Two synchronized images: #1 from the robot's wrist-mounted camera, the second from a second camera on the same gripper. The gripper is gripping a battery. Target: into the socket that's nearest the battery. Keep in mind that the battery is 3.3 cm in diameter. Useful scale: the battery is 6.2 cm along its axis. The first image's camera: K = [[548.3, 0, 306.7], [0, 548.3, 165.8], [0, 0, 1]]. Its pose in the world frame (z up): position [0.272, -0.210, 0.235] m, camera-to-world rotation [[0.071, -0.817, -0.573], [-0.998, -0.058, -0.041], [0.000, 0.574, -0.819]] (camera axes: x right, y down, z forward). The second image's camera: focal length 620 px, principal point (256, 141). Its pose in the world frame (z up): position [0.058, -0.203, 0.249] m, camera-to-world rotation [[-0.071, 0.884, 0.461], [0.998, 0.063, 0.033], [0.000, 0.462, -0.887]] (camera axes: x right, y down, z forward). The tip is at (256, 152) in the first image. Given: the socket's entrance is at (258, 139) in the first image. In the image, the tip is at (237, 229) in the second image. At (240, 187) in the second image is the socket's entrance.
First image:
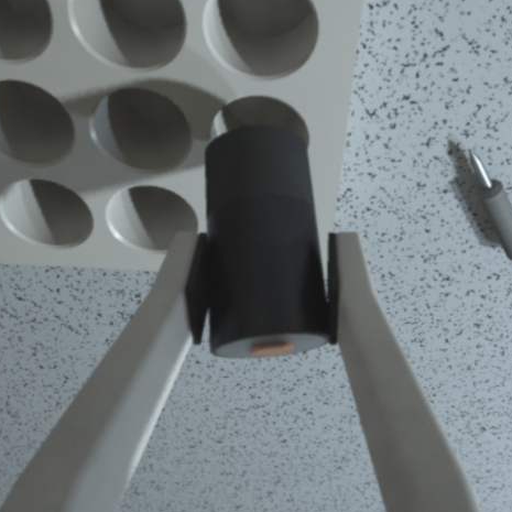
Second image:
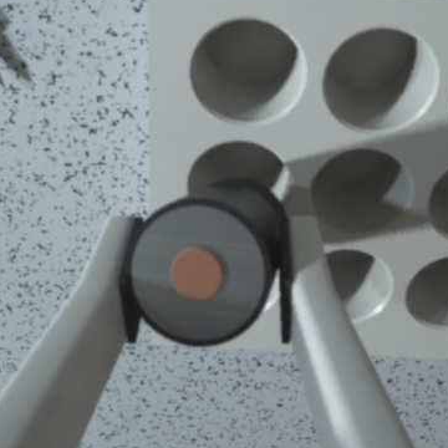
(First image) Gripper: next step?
Tilt the battery's rear end 11 deg to the left and 25 deg nearer to the camera, pivoting on its tip. Move the battery 5.5 mm further from the camera. Then push it straight in.
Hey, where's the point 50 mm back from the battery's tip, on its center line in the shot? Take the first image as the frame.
(268, 306)
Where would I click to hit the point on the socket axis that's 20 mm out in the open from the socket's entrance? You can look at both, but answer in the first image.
(253, 172)
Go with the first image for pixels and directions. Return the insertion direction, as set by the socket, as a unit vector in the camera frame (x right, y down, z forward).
[0.00, -0.57, 0.82]
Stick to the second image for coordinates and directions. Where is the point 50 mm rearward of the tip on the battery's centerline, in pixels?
(206, 262)
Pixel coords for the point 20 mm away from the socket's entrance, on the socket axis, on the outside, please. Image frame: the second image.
(239, 221)
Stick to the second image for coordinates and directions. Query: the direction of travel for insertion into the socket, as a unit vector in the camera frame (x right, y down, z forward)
[0.00, -0.46, 0.89]
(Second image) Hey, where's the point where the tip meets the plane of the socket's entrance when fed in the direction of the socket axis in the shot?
(238, 200)
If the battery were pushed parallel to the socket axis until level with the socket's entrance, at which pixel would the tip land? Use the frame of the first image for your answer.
(259, 126)
